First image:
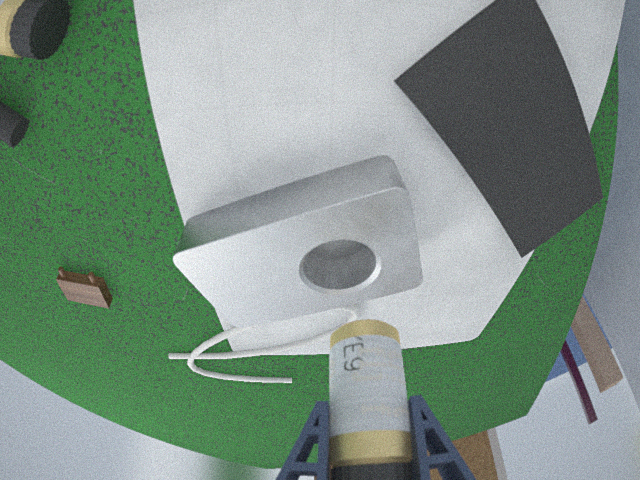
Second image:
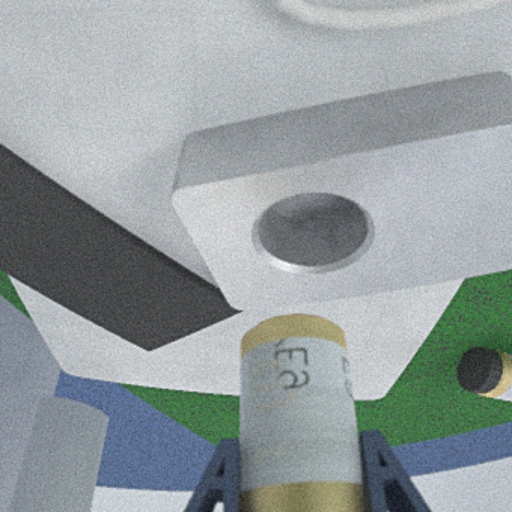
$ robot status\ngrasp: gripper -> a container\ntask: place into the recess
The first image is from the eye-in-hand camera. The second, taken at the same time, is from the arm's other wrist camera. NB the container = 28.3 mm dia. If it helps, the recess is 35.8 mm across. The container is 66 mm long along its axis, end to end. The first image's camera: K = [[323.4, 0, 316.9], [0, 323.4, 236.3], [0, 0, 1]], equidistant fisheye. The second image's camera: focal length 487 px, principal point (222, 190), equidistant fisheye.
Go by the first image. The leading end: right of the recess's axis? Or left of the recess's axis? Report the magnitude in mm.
Right, 7 mm

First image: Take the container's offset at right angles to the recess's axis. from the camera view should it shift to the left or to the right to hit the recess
to the left

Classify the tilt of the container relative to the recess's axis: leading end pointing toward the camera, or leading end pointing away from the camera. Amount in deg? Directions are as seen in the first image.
Toward, 0.2 deg

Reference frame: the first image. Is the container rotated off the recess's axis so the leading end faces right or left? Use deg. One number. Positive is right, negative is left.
3.8
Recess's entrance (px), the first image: (340, 269)
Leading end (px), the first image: (364, 334)
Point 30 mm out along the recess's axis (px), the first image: (346, 322)
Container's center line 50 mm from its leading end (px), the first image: (370, 456)
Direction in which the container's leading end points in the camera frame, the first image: [0.02, -0.69, 0.73]
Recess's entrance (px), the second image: (313, 237)
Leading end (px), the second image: (292, 337)
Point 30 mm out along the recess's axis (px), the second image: (316, 318)
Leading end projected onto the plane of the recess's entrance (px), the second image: (292, 236)
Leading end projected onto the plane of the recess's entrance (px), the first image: (354, 269)
